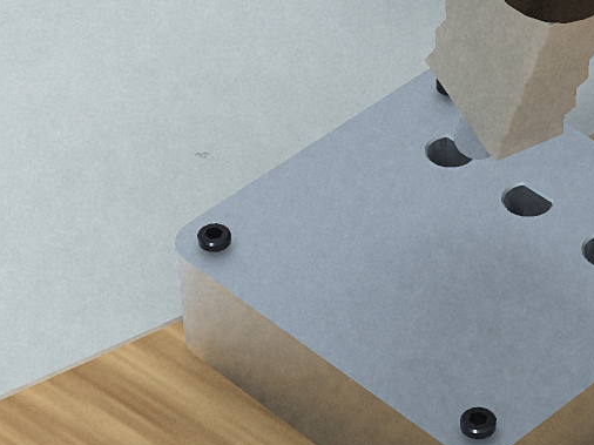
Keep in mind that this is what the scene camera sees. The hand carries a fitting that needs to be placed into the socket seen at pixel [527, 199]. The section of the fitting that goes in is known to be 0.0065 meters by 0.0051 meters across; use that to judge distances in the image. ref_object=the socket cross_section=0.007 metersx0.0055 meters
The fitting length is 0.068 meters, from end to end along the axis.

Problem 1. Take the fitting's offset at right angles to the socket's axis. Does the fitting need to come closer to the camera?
No.
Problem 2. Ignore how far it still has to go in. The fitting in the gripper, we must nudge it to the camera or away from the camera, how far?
Away from the camera, 1.5 mm.
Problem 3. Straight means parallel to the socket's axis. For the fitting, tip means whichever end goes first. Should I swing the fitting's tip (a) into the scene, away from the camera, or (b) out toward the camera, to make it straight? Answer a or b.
b
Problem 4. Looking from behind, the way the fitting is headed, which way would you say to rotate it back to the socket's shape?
Counterclockwise.
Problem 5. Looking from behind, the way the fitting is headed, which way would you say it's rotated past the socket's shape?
Clockwise.
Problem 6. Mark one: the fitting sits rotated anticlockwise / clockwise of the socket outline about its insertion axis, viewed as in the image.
clockwise
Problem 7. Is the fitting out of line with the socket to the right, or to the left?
left
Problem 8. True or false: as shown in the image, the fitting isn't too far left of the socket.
False
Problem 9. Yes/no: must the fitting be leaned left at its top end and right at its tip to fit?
yes
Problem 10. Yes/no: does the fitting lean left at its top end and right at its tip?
no
